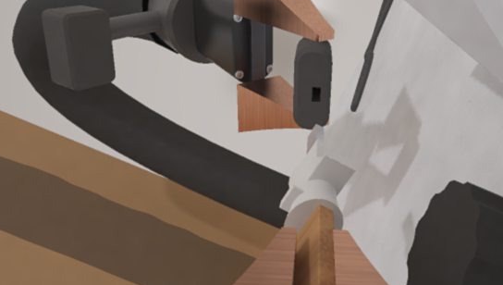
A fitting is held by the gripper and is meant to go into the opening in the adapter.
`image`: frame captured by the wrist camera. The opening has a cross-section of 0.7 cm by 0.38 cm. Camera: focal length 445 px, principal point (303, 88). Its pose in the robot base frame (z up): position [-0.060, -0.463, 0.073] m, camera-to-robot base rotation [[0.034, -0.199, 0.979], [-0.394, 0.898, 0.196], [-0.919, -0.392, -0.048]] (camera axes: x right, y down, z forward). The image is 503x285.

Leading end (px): (315, 132)
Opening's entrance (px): (316, 94)
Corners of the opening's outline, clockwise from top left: (312, 87), (320, 87), (320, 101), (311, 101)
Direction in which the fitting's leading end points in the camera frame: [0.04, -0.38, 0.92]
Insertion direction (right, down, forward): [0.04, -0.38, 0.92]
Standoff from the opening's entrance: 0.026 m
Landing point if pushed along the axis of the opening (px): (316, 104)
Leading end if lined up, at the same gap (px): (315, 121)
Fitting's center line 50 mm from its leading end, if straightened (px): (313, 213)
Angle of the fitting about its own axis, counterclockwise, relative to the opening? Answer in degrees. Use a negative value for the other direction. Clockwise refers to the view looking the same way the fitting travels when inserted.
-28
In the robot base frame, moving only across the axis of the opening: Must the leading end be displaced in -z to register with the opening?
No
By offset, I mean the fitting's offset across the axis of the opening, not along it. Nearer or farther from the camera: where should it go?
nearer
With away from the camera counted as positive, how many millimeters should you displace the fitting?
-5 mm
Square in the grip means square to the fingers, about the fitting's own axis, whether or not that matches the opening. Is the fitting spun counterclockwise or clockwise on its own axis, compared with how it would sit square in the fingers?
Clockwise
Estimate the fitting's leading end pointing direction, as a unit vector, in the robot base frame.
[0.98, -0.18, 0.07]
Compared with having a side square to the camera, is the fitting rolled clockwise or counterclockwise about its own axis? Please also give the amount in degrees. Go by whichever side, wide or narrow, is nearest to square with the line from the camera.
Clockwise, 29°
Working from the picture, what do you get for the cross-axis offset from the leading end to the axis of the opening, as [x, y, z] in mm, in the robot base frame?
[-0.9, -4.3, 2.0]
